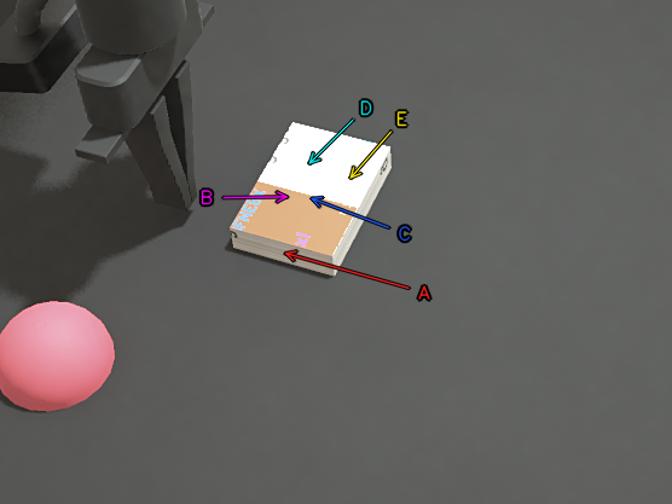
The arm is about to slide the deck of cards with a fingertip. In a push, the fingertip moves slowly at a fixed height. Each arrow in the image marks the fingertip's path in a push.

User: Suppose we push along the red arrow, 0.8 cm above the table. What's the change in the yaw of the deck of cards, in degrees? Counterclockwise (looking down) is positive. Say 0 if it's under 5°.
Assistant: -32
